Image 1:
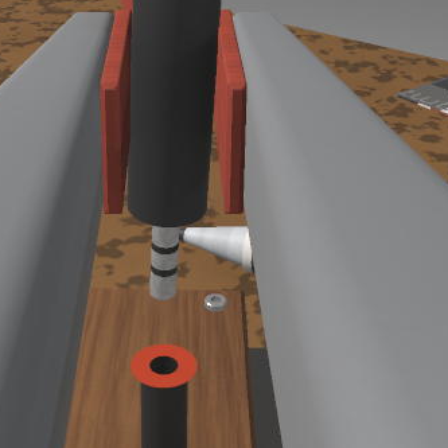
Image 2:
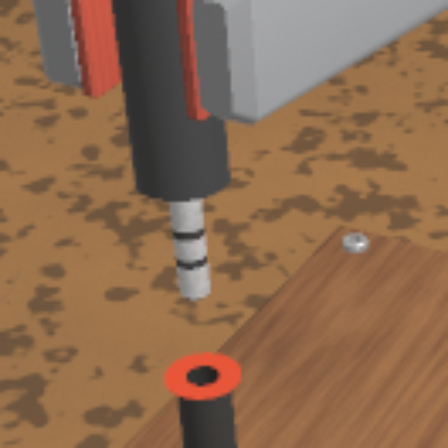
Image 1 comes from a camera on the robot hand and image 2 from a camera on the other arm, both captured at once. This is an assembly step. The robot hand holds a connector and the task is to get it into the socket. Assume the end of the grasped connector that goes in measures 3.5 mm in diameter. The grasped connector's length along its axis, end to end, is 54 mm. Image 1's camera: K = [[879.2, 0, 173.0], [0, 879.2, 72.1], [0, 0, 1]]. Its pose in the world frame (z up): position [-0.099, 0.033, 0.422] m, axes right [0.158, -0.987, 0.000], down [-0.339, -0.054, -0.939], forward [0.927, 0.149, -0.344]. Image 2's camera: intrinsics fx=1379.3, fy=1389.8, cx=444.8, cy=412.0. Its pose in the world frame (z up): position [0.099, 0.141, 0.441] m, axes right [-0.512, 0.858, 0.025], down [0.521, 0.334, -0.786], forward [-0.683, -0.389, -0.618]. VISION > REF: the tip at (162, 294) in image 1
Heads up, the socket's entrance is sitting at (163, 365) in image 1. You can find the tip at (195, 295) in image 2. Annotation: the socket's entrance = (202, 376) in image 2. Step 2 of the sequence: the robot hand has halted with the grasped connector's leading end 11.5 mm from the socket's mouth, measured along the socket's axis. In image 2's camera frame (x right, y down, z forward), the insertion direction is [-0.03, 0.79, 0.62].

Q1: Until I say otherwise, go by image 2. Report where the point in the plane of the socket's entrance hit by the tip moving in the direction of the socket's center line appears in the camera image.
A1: (203, 376)
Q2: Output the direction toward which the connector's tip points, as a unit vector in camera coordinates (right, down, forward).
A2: [-0.01, 0.83, 0.56]
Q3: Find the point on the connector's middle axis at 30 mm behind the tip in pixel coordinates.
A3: (167, 35)
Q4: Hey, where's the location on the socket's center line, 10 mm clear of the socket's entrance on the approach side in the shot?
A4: (195, 305)
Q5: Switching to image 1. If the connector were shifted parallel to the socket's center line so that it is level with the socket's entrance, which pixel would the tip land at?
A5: (163, 365)
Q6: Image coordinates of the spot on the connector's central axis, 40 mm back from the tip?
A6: (176, 12)
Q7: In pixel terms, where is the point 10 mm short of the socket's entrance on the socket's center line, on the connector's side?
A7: (163, 304)
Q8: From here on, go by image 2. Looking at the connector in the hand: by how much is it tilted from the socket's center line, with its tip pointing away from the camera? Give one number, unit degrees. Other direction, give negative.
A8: -4
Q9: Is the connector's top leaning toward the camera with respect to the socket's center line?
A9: No
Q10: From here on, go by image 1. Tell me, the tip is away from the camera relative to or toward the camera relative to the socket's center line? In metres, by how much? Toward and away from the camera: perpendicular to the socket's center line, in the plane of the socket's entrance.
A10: 0.0000 m
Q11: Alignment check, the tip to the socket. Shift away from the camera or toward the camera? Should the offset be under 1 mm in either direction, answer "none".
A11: none
